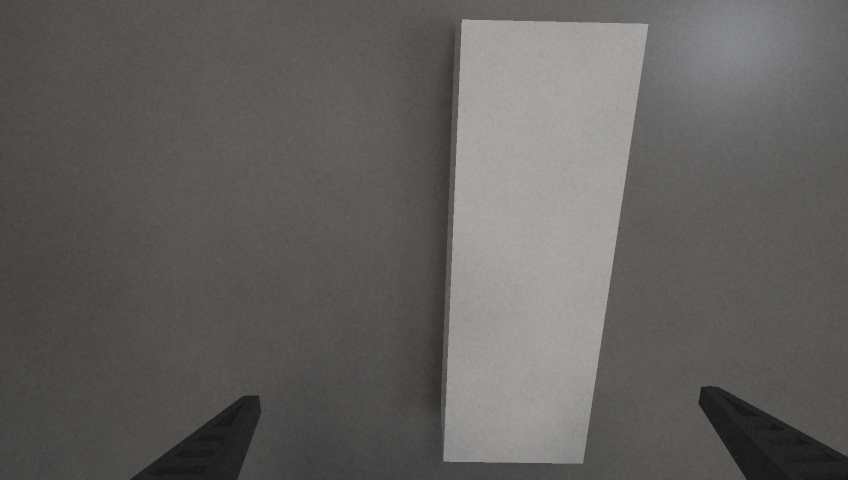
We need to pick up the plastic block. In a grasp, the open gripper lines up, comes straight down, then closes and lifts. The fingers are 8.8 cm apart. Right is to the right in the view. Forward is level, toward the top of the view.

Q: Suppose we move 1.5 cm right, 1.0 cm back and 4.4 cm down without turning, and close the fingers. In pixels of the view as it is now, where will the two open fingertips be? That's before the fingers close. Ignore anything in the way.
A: (361, 337) and (675, 331)

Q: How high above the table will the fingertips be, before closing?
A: 3.1 cm

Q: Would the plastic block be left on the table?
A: Yes.

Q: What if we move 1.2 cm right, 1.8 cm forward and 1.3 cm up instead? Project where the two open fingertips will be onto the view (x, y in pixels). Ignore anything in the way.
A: (297, 359) and (821, 348)

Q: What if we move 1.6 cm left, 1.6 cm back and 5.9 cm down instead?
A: (266, 330) and (550, 324)

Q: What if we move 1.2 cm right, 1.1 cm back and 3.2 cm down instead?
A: (342, 362) and (681, 355)

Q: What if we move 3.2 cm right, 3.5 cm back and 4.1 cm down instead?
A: (421, 415) and (724, 409)
